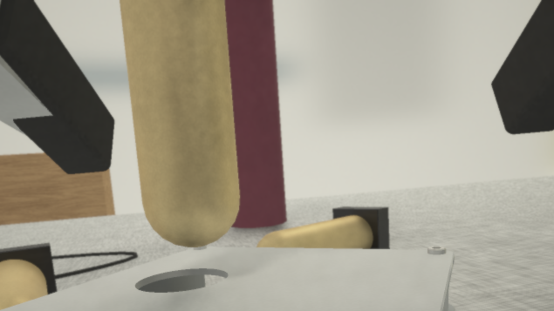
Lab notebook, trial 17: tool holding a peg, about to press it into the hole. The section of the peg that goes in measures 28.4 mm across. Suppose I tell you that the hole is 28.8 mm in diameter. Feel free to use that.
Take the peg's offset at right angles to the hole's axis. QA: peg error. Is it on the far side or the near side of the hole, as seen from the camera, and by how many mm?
Near side, 4.8 mm
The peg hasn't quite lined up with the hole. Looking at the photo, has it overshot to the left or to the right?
It has overshot to the right.
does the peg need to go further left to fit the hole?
yes
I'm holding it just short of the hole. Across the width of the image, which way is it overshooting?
To the right.
